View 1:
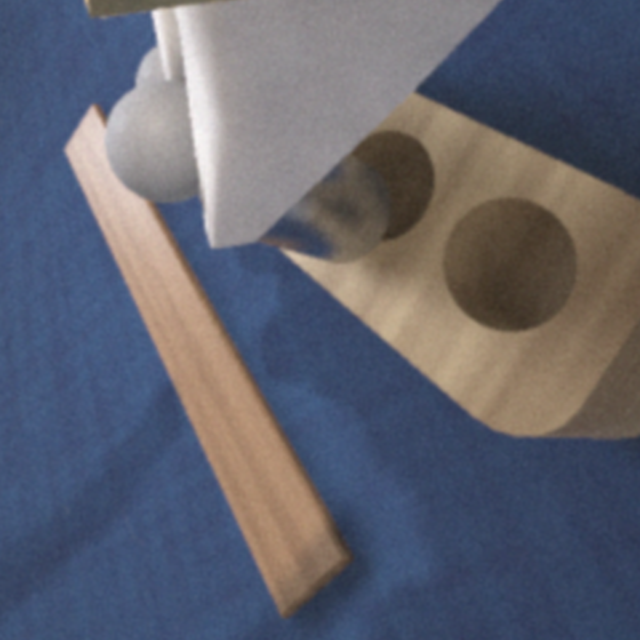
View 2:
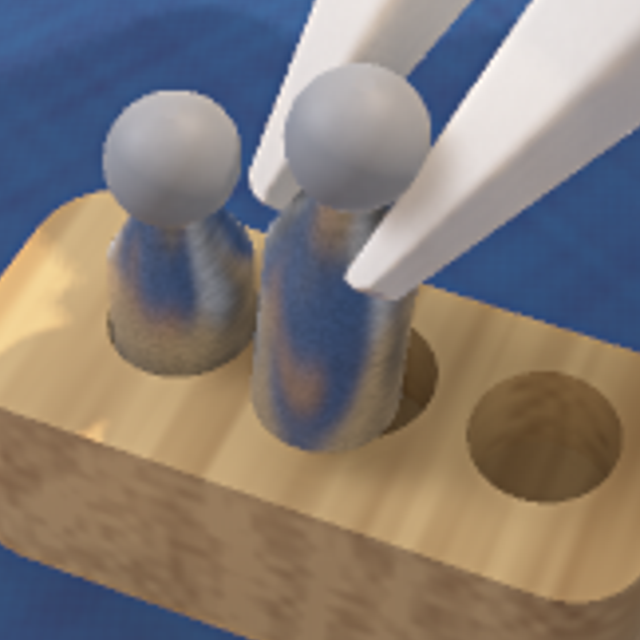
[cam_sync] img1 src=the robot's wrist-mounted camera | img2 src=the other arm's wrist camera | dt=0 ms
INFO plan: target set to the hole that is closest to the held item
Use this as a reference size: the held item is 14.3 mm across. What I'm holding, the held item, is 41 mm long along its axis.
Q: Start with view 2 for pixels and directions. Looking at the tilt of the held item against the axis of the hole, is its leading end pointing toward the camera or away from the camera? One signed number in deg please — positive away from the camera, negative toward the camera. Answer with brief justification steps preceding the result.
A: If it were straight, the held item would be seen about 37° from end-on
It's seen about 39° from end-on
Its back end leans 39 - 37 = 2° away from the camera, so its leading end points toward the camera
=> -2
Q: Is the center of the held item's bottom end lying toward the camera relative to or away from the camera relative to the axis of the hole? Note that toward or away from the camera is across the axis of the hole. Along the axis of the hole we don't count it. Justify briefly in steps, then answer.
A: View 2: leading end at (325, 395), hole at (361, 374)
View 1: leading end at (343, 211), hole at (382, 185)
Let g be the gap along the axis, d the offset away from view 2's camera, and s the offset to the right in view 2
s ≈ -3.5 mm
In view 2 it looks -1.8 mm out along the axis: 0.61 g + 0.79 d + 0.01 s = -1.8
In view 1 it looks 5.1 mm across the axis (down is positive): -0.97 d - 0.24 s = 5.1
Solving: g = 2.8 mm, d = -4.4 mm
=> Toward
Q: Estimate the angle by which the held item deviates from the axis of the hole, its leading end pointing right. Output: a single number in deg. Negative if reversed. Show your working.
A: Leading end at (325, 395)
30 mm back along its center line: (353, 173)
If it were straight, that would be at (322, 181)
The difference has a component of 30.7 px right
At about 11.45 px/mm, that's 30.7 / 11.45 = 2.7 mm
Its back end leans asin(2.7 / 30) = 5° that way, so its leading end points left
=> -5
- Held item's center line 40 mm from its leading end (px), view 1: (127, 125)
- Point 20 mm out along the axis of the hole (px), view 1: (283, 149)
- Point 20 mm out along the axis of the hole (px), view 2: (361, 238)
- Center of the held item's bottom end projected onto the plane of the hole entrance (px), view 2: (325, 413)
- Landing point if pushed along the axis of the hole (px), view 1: (355, 215)
